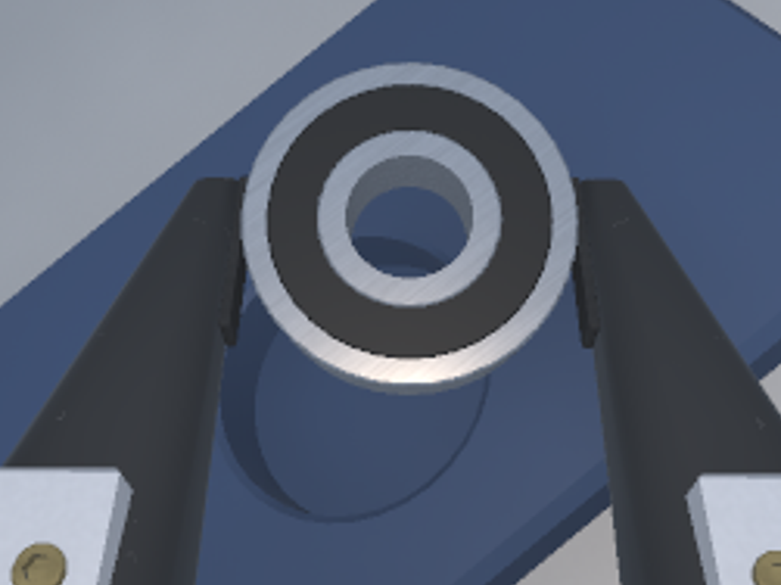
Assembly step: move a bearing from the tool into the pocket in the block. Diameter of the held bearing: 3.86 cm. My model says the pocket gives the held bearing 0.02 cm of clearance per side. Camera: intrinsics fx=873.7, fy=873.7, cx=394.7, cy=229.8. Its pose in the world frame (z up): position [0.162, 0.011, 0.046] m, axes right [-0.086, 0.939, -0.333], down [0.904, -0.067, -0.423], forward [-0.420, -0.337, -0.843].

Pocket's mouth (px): [343, 364]
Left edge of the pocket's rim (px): [216, 379]
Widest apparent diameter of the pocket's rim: 293 px
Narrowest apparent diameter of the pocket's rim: 254 px
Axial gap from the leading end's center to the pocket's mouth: 0.0100 m
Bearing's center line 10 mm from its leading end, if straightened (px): [381, 206]
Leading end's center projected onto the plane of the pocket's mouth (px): [432, 271]
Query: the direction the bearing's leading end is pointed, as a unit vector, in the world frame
[-0.17, -0.33, -0.93]
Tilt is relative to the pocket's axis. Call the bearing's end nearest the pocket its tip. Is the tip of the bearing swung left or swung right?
It's swung left.
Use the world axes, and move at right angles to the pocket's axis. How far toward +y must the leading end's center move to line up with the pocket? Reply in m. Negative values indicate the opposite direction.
-0.0116
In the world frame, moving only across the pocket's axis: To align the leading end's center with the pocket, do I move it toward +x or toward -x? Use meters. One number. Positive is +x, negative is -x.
+0.0130
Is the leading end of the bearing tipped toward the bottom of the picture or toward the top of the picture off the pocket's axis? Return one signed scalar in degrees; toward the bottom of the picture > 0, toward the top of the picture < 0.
-11
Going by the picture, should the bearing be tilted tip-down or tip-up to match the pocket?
tip-down
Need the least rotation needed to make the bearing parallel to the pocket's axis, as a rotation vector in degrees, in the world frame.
[19, -10, 0]
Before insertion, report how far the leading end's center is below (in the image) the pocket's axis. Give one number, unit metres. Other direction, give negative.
-0.0119
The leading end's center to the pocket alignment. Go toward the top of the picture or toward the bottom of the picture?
Down
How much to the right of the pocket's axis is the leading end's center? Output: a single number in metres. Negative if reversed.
+0.0127
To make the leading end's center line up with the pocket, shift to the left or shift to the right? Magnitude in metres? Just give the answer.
Left, 0.0127 m
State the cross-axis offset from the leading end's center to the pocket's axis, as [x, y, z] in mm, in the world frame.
[13.0, -11.6, 0.0]
